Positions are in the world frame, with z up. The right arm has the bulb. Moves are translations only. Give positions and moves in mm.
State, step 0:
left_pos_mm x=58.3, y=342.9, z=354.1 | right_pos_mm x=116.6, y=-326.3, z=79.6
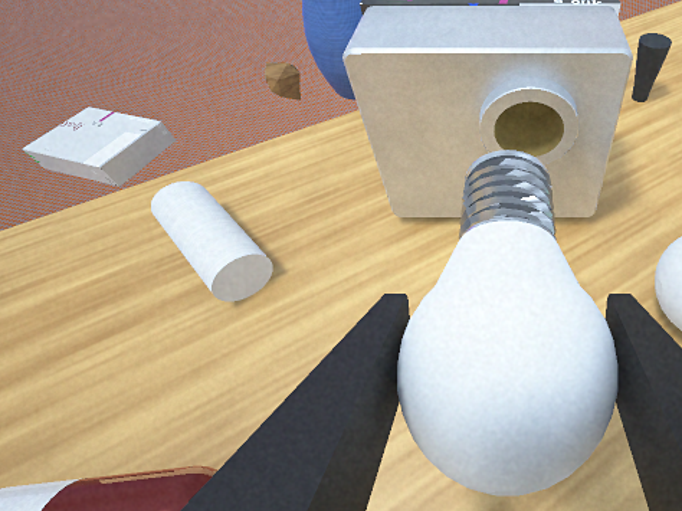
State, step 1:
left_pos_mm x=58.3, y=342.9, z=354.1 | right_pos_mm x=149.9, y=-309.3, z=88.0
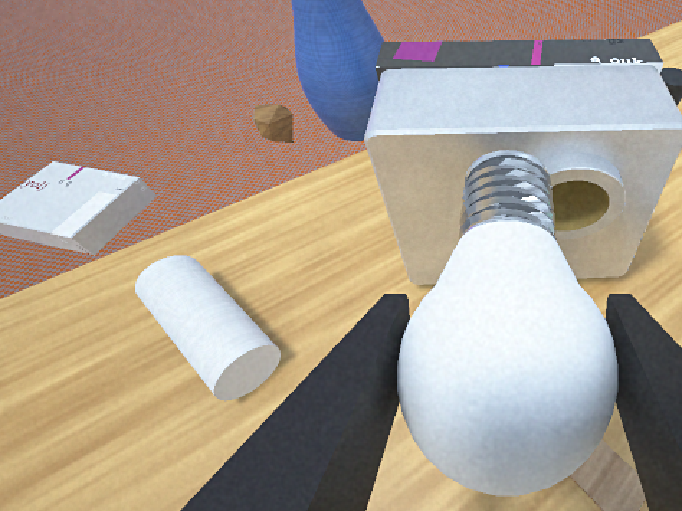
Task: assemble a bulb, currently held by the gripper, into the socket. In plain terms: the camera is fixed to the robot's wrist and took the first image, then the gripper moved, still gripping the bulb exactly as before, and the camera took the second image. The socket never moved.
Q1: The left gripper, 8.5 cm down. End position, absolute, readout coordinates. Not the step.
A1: x=58.3, y=342.9, z=269.1
